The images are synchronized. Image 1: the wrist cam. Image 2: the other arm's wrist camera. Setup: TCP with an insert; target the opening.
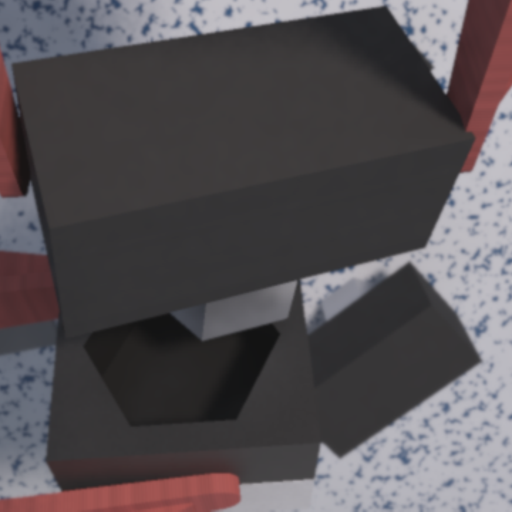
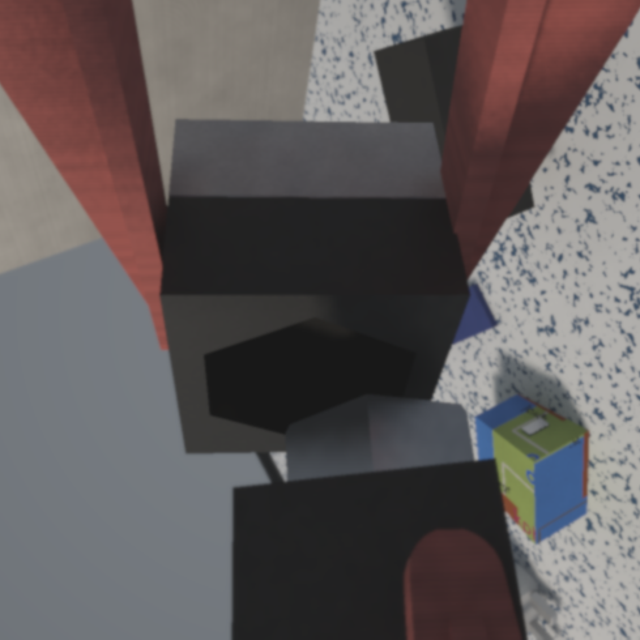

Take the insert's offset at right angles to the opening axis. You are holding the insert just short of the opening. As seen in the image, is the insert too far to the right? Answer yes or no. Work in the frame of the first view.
Yes
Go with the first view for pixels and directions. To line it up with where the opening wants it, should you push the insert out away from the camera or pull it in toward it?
Pull in
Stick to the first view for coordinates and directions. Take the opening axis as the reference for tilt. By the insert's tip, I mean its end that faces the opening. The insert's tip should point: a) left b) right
b
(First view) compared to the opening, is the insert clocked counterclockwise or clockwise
counterclockwise
